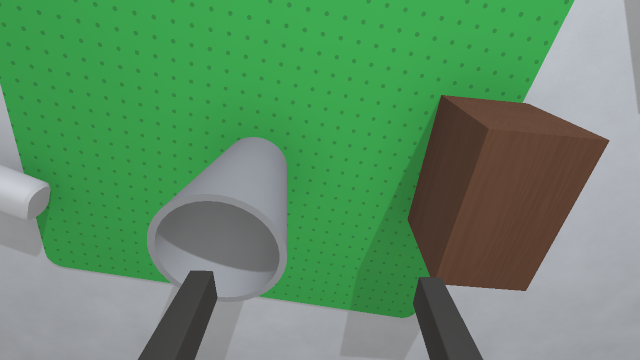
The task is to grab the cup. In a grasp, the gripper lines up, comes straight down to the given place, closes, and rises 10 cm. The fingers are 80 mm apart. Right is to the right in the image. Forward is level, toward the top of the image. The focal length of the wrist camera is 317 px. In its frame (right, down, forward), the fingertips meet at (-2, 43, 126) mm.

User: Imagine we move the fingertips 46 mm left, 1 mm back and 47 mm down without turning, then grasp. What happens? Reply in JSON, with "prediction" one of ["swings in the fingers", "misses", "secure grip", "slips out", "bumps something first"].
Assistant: {"prediction": "secure grip"}
